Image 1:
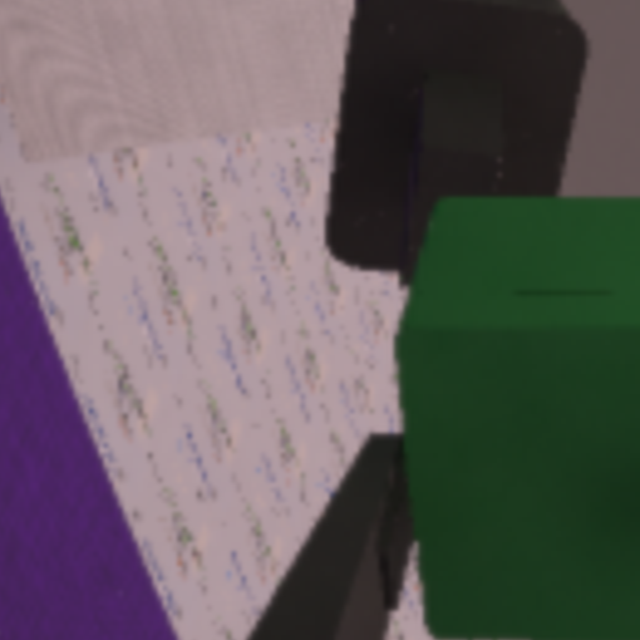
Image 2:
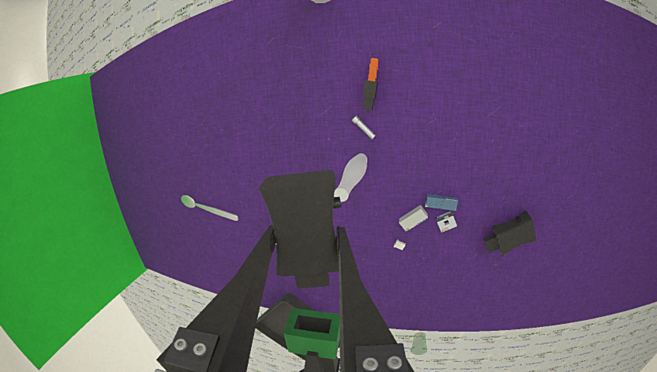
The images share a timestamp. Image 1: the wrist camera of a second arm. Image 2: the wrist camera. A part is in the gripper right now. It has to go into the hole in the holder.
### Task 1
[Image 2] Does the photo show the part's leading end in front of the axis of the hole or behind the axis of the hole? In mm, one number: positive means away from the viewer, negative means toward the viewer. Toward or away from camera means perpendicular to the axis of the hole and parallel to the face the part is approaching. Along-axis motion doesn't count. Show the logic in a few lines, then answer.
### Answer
Image 2: tip at [313, 283], hole at [312, 324]
Image 1: tip at [450, 223], hole at [559, 352]
Let g be the gap along the axis, d the offset away from image 2's camera, and s the offset to the right in image 2
s ≈ 2.5 mm
In image 2 it looks 29.6 mm out along the axis: 0.59 g + 0.81 d - 0.01 s = 29.6
In image 1 it looks -16.0 mm across the axis (right is positive): -0.99 d - 0.1 s = -16.0
Solving: g = 28.4 mm, d = 15.9 mm
Answer: +15.9
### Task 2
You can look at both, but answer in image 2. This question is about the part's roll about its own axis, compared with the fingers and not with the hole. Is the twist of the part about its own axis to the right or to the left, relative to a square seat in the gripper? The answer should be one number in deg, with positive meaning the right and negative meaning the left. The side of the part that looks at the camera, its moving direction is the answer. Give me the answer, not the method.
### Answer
+3
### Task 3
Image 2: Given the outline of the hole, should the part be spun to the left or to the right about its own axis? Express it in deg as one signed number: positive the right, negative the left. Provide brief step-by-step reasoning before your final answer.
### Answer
Across its tip, its midline runs from [298, 284] to [328, 281]
Matched to the hole, that would run from [298, 282] to [328, 283]
So it's rolled about 12° to the right
Answer: -12
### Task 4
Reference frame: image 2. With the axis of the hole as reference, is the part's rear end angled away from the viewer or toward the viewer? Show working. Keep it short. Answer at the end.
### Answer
Tip at [313, 283]
50 mm back along its center line: [303, 220]
If it were straight, that would be at [310, 224]
The difference has a component of 5.8 px away from the viewer
At about 0.84 px/mm, that's 5.8 / 0.84 = 6.9 mm
Its rear end leans asin(6.9 / 50) = 8° that way, so its tip points toward the viewer
Answer: away
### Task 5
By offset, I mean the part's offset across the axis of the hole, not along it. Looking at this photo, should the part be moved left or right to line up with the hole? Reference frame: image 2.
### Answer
It should be moved left.
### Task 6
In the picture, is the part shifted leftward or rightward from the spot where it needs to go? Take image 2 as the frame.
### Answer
It's shifted rightward.
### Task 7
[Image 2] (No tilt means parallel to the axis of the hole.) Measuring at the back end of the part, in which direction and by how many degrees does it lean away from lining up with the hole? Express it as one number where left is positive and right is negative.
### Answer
+4°
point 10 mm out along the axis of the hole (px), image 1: [565, 307]
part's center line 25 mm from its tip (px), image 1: [451, 125]
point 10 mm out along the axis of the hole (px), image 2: [312, 316]
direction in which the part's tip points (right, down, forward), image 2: [0.10, 0.95, 0.28]
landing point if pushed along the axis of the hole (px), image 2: [315, 308]
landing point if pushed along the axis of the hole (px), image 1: [417, 339]
